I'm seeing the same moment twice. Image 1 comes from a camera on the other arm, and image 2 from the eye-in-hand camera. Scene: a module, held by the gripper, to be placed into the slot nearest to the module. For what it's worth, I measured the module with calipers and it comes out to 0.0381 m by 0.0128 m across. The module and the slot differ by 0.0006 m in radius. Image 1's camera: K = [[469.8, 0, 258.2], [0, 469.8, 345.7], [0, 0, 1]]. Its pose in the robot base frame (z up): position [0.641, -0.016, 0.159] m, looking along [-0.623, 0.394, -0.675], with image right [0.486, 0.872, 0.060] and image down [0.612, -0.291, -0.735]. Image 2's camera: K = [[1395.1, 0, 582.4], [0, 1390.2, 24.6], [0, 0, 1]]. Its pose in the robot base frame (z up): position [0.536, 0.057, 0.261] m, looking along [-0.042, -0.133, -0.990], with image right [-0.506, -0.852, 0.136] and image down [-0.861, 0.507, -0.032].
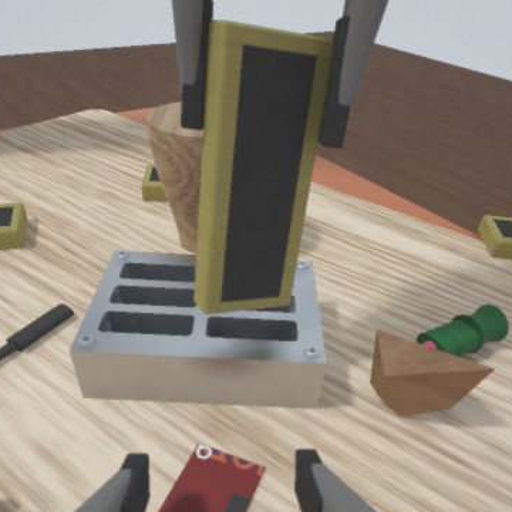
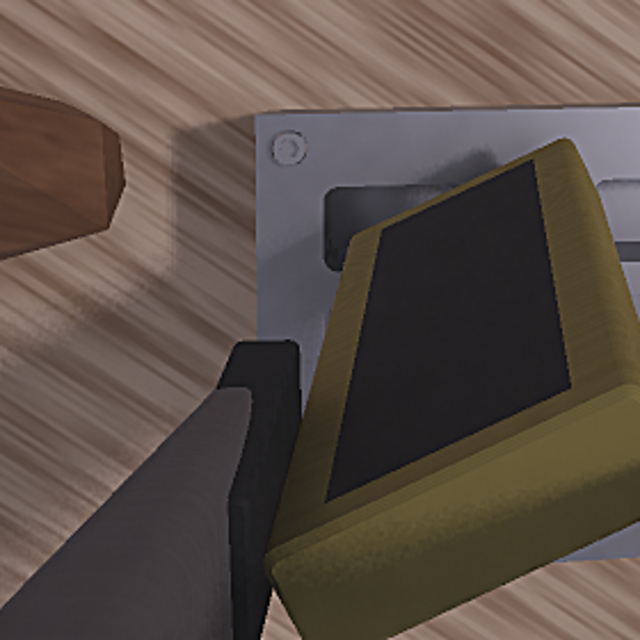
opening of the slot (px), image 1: (252, 328)
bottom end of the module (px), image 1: (242, 303)
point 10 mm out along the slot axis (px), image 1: (253, 310)
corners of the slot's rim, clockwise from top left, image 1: (207, 316), (296, 320), (298, 342), (204, 337)
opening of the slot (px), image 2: (444, 226)
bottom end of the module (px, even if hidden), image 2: (475, 220)
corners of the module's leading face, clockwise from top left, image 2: (354, 239), (566, 140), (596, 201), (385, 300)
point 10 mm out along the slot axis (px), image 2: (446, 233)
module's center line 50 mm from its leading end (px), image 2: (476, 346)
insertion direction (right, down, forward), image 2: [-0.14, 0.03, 0.99]
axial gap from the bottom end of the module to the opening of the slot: 15.0 mm
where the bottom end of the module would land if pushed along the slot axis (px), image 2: (470, 210)
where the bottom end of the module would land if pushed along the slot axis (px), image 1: (241, 331)

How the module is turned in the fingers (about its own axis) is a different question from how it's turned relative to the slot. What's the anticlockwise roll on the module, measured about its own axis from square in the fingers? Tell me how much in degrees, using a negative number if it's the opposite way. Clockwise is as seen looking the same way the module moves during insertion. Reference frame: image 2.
25

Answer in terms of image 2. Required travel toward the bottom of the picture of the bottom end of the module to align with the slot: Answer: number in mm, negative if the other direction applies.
2.5

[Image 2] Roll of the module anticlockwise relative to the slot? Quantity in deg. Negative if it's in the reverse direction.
25

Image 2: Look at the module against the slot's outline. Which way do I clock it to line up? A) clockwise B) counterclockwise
A

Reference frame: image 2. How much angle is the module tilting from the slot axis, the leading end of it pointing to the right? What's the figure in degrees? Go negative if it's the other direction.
3

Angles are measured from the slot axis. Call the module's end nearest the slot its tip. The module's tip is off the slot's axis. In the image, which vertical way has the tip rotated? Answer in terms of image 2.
Up
